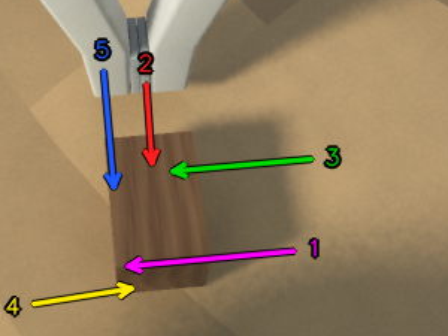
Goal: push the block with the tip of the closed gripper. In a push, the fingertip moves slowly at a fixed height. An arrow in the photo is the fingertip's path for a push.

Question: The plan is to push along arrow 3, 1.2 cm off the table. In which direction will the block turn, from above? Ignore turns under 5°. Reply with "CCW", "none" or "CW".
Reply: CCW
